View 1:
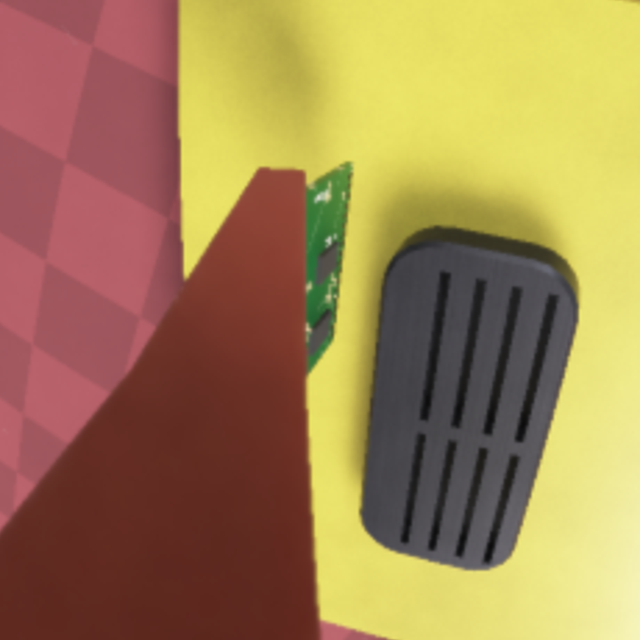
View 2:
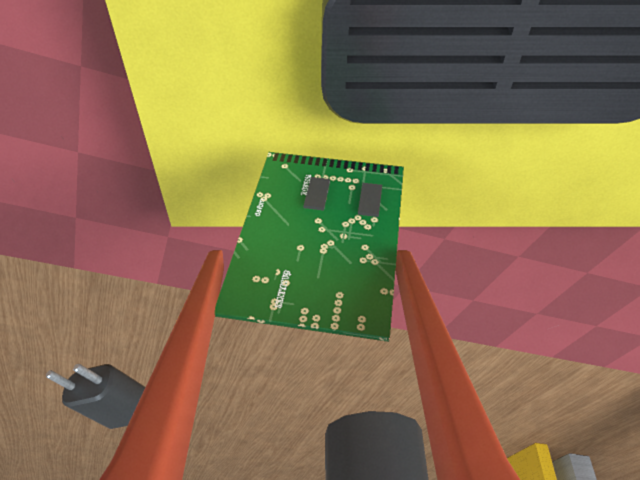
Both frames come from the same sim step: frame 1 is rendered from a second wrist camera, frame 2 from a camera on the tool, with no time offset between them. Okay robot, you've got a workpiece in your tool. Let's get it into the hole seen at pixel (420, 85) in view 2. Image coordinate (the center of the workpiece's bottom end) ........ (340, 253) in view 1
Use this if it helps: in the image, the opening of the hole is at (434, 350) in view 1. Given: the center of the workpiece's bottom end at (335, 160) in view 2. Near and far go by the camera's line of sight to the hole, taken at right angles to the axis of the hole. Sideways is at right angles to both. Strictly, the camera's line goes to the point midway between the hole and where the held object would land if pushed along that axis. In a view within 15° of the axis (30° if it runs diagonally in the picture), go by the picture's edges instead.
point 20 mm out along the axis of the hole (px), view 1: (412, 402)
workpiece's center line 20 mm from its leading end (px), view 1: (312, 282)
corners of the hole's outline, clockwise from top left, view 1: (440, 271), (451, 273), (428, 421), (419, 419)
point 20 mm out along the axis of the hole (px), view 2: (431, 135)
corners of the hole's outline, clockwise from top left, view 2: (345, 81), (497, 81), (495, 89), (345, 89)
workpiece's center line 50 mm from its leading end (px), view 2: (305, 302)
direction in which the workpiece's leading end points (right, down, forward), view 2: [0.17, -0.73, 0.67]
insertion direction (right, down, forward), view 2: [0.00, -0.77, 0.64]
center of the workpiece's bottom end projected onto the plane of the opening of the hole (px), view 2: (334, 148)
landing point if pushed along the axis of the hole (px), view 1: (347, 243)

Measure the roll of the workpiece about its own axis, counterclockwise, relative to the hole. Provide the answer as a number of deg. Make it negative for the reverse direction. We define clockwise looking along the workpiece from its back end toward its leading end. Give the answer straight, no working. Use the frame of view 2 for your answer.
0

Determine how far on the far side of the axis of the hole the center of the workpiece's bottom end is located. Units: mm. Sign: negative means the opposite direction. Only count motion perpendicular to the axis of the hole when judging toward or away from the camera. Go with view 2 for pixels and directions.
17

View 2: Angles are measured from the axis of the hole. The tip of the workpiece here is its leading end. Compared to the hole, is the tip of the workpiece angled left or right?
Right.

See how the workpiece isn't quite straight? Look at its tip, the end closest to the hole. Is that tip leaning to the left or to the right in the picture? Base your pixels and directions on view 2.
Right

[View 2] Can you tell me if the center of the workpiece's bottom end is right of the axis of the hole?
no

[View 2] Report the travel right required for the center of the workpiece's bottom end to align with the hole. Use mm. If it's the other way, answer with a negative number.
25

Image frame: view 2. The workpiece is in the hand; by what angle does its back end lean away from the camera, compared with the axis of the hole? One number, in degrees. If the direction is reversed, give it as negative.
-5

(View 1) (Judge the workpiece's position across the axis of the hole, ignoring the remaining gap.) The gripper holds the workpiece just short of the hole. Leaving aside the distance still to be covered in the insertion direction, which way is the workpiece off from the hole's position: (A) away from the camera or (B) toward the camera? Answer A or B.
B
